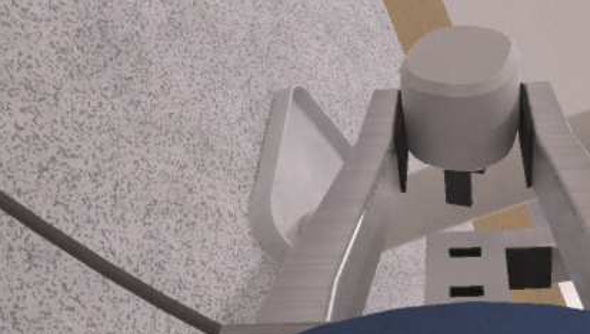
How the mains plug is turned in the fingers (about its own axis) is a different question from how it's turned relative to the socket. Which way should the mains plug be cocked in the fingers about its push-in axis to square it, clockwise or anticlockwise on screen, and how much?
anticlockwise, 17°
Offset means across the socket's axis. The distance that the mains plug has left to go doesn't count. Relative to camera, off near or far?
Far
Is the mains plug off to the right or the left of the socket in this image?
The right
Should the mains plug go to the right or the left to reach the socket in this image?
The left
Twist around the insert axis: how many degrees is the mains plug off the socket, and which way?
17°, clockwise
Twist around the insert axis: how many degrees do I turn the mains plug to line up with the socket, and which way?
17°, counterclockwise
